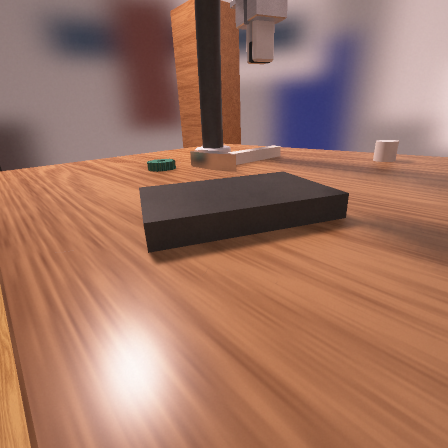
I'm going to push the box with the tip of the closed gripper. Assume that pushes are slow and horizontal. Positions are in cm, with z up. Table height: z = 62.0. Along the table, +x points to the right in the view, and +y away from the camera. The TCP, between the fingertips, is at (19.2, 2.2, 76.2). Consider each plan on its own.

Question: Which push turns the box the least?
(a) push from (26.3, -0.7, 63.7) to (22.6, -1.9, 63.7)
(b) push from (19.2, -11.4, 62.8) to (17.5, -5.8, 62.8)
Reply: (a)

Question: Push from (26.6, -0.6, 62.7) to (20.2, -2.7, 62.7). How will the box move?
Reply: It slides along with almost no turn.

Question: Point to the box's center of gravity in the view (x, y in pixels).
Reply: (233, 201)

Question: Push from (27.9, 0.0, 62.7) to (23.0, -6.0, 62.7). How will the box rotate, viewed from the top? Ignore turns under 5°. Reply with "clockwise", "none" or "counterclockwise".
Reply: clockwise

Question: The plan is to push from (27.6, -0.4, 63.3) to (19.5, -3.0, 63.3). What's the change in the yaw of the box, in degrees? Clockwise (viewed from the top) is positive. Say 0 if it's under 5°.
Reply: 0

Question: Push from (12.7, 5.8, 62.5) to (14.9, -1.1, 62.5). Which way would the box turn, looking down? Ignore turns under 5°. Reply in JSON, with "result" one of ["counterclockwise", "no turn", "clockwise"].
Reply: {"result": "no turn"}
